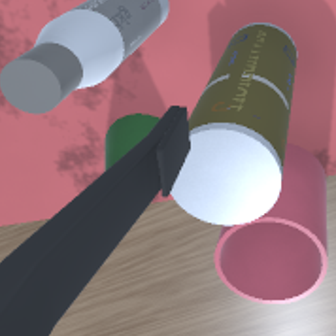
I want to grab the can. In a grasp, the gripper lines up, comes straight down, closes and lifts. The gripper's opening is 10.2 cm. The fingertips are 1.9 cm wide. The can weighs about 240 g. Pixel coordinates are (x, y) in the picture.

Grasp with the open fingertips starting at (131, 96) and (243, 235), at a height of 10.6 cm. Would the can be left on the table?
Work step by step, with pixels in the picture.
Way in: clear.
The fingers overlap it by 2.8 cm from their tips.
They meet a corner or a slope.
That's too steep for friction to hold.
Answer: Yes
